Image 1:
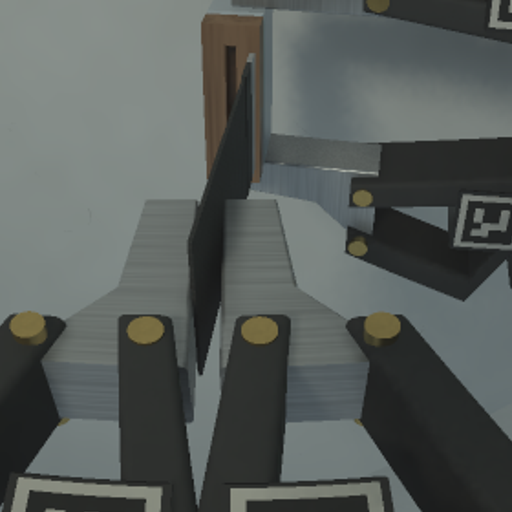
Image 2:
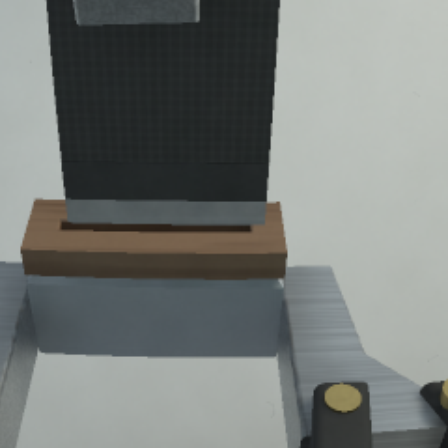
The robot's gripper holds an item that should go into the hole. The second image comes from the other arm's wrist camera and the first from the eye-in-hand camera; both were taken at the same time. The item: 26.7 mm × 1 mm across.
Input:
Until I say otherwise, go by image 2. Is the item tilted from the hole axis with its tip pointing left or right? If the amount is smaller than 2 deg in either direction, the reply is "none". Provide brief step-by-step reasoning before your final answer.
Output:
Tip at [166, 222]
20 mm back along its center line: [163, 92]
If it were straight, that would be at [163, 92]
The difference has a component of 0.0 px right
At about 8.28 px/mm, that's 0.0 / 8.28 = 0.0 mm
Its tail end leans asin(0.0 / 20) = 0° that way
Answer: none
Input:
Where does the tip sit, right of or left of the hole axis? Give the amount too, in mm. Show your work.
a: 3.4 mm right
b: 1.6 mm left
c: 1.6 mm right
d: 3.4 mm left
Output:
Tip at [166, 222], hole at [154, 226]
Gap along the axis ≈ 4.9 mm
Pushed straight in, it lands at [166, 249]
Its miss has a component of 11.4 px right
Scale that way ≈ 7.06 px/mm
Offset = 11.4 / 7.06 = 1.6 mm
Answer: c
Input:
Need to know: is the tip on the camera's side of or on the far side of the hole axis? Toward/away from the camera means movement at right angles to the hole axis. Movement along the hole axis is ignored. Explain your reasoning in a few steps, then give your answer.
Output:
Image 2: tip at [166, 222], hole at [154, 226]
Image 1: tip at [252, 113], hole at [231, 107]
Let g be the gap along the axis, d the offset away from image 2's camera, and s the offset to the right in image 2
s ≈ 1.6 mm
In image 2 it looks 0.5 mm out along the axis: 0.77 g + 0.63 d - 0.01 s = 0.5
In image 1 it looks 4.3 mm across the axis (right is positive): -0.94 d - 0.35 s = 4.3
Solving: g = 4.9 mm, d = -5.2 mm
Answer: Camera's side
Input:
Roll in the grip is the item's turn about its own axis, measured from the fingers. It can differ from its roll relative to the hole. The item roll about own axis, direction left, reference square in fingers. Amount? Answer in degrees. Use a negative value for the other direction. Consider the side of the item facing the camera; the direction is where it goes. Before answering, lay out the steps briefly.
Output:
Across its tip, its midline runs from [69, 220] to [263, 222]
Square in the fingers, that would run from [69, 220] to [263, 222]
So it's rolled about 0°
Answer: 0
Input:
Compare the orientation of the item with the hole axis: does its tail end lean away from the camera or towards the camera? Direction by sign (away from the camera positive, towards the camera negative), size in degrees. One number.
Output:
0
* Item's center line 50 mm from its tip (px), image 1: [203, 286]
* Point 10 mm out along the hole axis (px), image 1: [223, 132]
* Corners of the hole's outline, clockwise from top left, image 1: [225, 46], [235, 47], [237, 163], [227, 162]
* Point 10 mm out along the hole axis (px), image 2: [152, 169]
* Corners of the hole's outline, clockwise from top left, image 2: [60, 219], [250, 222], [251, 231], [58, 228]
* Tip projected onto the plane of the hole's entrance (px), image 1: [255, 101]
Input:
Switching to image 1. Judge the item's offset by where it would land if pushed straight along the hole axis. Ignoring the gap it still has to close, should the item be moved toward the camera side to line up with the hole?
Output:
No
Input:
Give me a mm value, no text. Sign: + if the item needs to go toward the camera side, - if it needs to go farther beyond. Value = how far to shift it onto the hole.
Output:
-3.2
